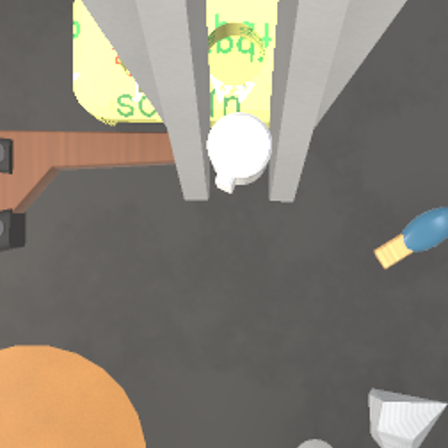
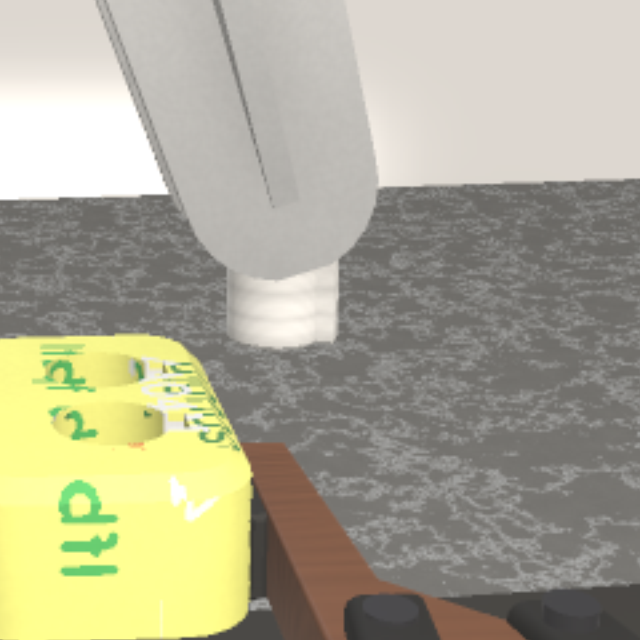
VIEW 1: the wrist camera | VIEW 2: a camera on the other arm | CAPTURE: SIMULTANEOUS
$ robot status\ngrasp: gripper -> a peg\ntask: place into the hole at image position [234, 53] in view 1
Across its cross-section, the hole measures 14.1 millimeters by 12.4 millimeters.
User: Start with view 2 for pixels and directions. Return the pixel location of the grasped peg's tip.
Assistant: (272, 337)
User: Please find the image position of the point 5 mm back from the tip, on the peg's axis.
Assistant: (273, 296)
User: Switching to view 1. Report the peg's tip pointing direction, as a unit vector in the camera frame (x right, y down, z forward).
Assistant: [-0.03, 0.00, 1.00]
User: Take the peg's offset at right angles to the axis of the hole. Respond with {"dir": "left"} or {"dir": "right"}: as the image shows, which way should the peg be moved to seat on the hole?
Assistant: {"dir": "left"}
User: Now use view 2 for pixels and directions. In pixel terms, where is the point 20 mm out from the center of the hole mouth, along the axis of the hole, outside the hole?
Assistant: (96, 201)
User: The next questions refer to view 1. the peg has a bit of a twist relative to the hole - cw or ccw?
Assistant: cw
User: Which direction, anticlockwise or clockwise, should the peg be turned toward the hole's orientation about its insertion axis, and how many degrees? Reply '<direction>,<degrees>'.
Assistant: anticlockwise,23
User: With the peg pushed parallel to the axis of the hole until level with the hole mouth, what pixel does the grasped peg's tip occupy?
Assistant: (239, 158)
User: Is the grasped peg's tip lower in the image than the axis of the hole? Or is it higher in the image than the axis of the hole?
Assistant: Lower
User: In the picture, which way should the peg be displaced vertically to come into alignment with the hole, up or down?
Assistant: Up
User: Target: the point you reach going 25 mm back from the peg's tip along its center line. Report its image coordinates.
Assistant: (239, 145)
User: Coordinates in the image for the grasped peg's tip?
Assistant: (239, 157)
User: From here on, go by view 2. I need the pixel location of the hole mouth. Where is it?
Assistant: (97, 369)
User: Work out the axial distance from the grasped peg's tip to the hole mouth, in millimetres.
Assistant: 2.9 mm
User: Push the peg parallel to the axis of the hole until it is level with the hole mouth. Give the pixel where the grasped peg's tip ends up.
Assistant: (272, 360)
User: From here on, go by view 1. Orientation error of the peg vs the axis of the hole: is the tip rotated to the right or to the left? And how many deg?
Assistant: 0°
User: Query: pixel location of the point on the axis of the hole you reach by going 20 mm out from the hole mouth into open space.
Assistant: (233, 32)
